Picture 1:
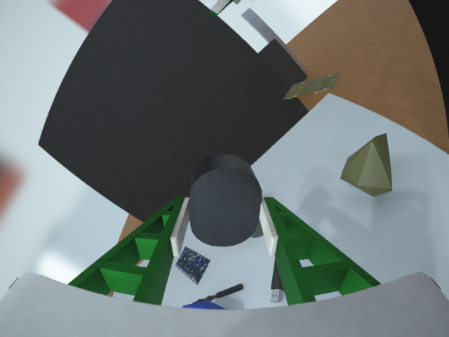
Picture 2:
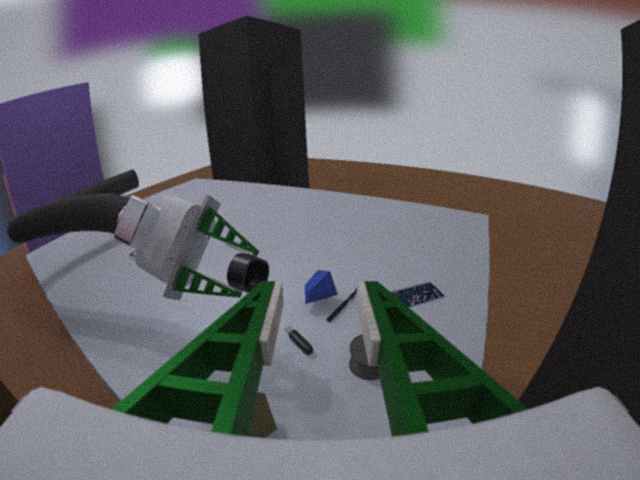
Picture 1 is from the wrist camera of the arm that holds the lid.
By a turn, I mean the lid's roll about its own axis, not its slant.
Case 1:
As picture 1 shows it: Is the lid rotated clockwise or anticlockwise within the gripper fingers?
clockwise
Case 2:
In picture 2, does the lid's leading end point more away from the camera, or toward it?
toward
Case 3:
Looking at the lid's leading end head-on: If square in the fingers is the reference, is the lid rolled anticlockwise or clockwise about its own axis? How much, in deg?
anticlockwise, 3°
